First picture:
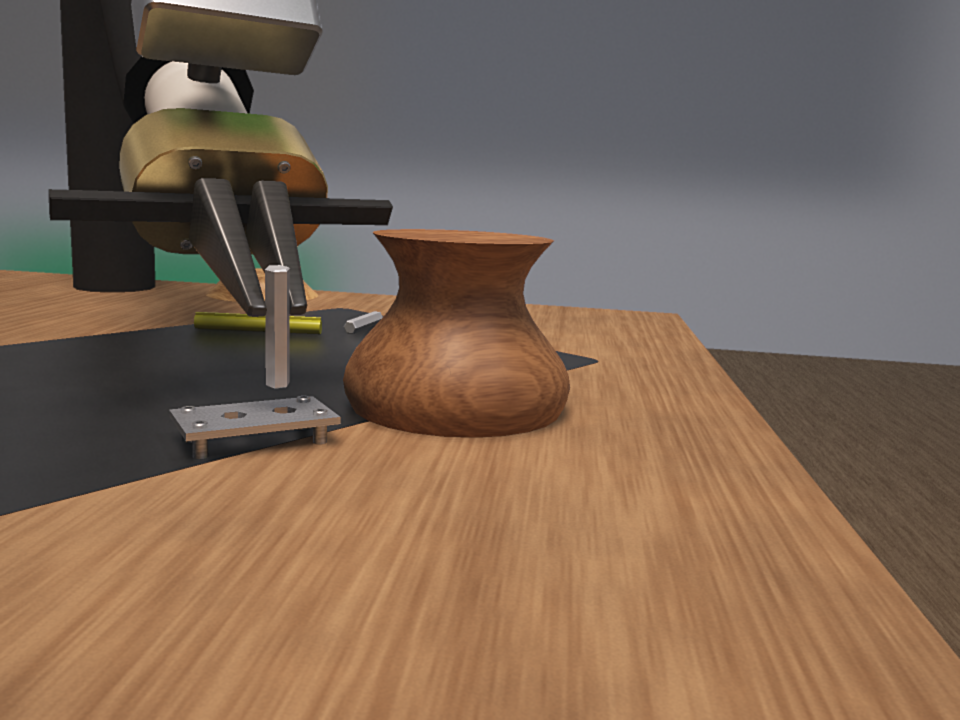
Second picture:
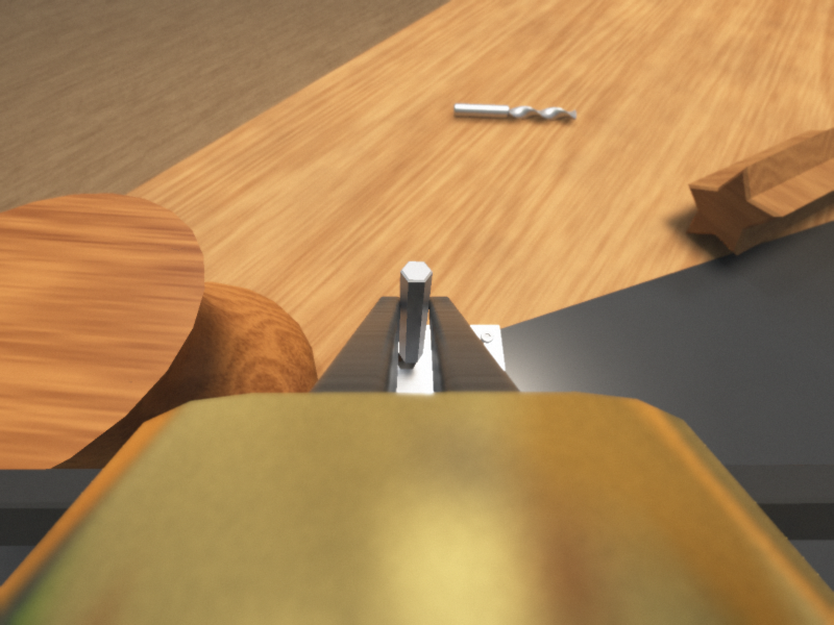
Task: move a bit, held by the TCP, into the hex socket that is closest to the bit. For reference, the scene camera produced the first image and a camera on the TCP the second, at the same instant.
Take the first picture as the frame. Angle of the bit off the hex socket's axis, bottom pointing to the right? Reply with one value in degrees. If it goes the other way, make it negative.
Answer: 0

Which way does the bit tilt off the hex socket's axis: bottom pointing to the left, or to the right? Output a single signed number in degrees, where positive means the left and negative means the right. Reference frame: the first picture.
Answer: 0

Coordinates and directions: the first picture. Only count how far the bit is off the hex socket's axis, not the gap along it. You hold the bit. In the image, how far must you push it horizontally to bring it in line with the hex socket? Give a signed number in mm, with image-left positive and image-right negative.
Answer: -2.3 mm

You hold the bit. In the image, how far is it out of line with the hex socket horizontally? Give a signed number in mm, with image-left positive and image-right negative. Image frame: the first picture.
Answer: +2.3 mm

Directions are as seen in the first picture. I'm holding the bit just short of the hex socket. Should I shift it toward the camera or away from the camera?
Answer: I should shift it toward the camera.

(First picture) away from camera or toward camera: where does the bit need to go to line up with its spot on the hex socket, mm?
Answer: toward camera, 1.3 mm

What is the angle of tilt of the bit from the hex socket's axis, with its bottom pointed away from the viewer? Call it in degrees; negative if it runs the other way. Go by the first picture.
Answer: 7

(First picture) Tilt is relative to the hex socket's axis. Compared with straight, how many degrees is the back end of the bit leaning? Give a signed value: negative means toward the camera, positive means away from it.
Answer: -7°
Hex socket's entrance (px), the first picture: (284, 410)
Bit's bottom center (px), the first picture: (277, 384)
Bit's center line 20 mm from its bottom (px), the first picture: (277, 331)
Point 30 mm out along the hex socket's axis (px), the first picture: (284, 328)
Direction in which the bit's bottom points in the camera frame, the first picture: [-0.07, 0.94, 0.32]
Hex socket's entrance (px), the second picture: (406, 359)
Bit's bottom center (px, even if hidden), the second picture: (411, 354)
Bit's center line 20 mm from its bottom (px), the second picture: (413, 321)
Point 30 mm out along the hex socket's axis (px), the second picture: (404, 321)
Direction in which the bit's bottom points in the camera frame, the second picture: [-0.05, 0.61, 0.79]
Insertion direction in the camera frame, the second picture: [0.00, 0.51, 0.86]
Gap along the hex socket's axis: 9.1 mm
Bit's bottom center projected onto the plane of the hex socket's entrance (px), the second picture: (411, 364)
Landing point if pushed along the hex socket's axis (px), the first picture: (277, 409)

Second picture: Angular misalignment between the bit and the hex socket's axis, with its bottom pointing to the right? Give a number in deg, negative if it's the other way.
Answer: -3

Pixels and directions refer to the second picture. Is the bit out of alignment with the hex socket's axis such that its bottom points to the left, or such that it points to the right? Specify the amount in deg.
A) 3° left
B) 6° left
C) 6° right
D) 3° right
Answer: A

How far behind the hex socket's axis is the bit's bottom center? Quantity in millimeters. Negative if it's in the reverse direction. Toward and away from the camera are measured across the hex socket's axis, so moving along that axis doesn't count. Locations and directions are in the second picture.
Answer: -2.0

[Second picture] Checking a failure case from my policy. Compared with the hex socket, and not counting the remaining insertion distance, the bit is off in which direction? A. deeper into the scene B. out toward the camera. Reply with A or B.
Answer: B
